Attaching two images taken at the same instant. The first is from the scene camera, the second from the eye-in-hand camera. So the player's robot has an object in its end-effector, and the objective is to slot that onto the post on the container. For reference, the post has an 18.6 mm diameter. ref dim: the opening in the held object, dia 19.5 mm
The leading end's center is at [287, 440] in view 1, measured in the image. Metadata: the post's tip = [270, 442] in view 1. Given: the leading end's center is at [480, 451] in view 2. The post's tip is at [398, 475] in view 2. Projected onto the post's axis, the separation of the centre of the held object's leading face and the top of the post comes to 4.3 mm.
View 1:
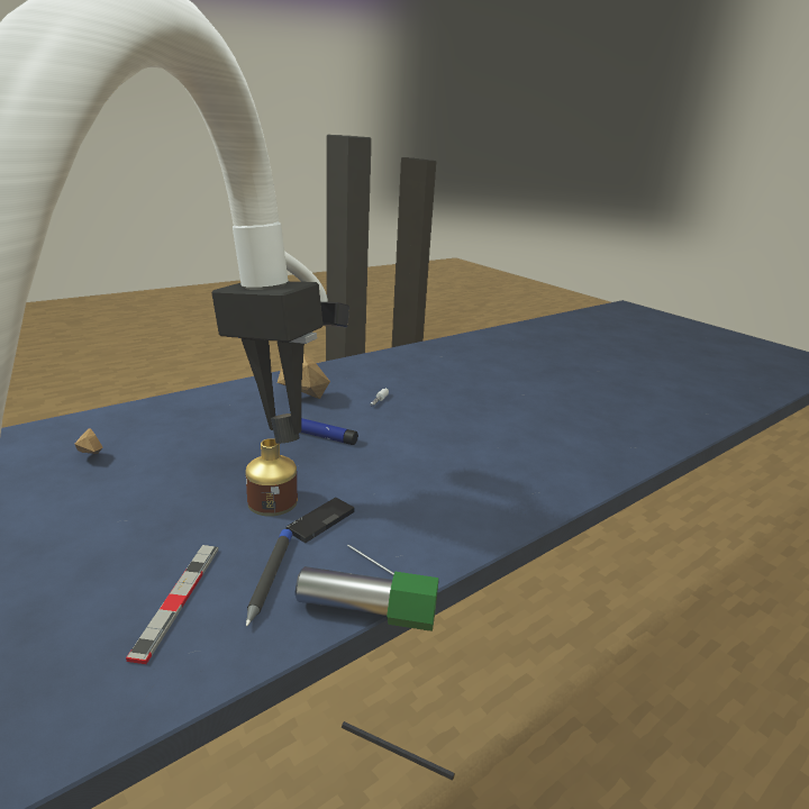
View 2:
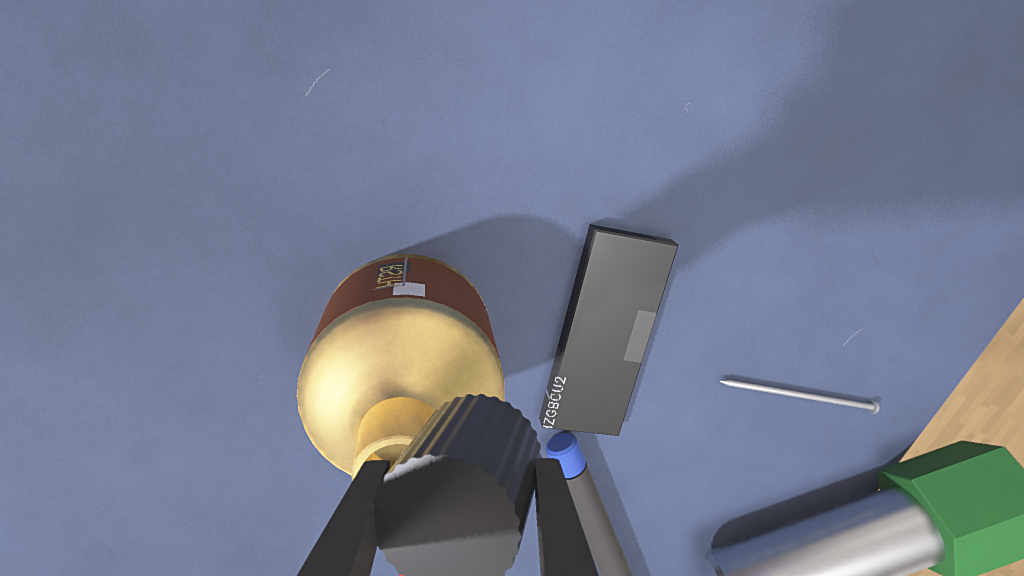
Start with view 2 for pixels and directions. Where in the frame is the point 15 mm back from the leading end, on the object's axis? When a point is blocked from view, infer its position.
[461, 492]
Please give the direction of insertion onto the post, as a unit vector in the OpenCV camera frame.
[-0.14, -0.34, 0.93]
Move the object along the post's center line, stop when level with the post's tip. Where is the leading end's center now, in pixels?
[478, 439]
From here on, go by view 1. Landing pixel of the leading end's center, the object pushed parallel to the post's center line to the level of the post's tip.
[287, 444]
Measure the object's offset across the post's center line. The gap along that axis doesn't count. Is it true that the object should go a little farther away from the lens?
Yes
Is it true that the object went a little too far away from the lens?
No
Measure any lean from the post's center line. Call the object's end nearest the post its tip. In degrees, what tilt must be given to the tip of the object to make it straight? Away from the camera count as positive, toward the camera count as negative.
+18°
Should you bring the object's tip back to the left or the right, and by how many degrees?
The left, 9°
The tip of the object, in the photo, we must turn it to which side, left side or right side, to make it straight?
left
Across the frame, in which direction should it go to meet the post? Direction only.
left
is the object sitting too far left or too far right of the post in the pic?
too far right
